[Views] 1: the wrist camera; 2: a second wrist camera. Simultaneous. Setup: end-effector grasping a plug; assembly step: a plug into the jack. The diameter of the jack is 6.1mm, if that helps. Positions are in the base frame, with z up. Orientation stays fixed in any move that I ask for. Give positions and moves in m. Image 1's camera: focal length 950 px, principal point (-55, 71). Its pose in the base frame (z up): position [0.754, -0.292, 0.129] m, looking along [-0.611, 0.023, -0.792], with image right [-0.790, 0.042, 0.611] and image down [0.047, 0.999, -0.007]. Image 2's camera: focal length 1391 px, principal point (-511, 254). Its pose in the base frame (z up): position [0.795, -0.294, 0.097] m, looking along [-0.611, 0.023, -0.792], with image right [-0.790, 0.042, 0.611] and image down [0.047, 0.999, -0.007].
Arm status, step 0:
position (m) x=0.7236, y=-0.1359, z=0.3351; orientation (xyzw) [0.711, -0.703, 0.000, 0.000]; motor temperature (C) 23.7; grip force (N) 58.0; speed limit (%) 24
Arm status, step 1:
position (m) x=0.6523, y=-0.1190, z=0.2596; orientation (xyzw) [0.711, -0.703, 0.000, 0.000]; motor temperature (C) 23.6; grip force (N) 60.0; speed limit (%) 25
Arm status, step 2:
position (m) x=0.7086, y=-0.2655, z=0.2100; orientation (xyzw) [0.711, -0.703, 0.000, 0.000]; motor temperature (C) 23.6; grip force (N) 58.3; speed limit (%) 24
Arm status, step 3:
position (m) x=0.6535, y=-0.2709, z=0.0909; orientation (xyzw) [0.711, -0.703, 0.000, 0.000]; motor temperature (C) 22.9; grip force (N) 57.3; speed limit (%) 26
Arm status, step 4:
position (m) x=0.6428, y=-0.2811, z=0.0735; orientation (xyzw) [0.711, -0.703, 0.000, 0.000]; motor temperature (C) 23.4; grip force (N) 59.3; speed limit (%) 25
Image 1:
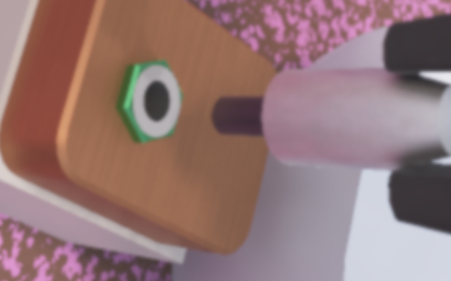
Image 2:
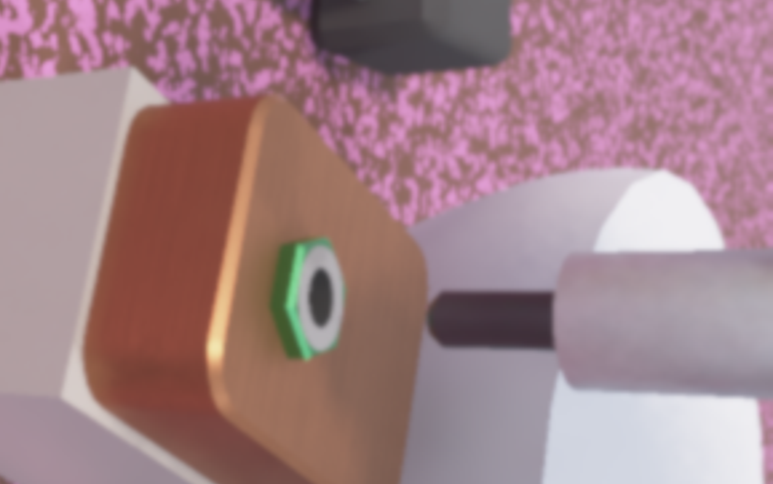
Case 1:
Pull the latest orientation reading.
[0.711, -0.703, 0.000, 0.000]

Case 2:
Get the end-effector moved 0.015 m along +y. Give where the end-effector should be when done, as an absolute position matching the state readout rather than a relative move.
x=0.6428, y=-0.2661, z=0.0735

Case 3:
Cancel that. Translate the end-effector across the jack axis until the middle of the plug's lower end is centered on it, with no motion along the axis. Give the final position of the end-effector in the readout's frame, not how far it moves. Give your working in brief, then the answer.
Now at x=0.6428, y=-0.2811, z=0.0735
Move by x=0.0025, y=-0.0020, z=0.0000
x: 0.6428 + 0.0025 = 0.6453
y: -0.2811 - 0.0020 = -0.2831
z: 0.0735 + 0.0000 = 0.0735
=> x=0.6453, y=-0.2831, z=0.0735
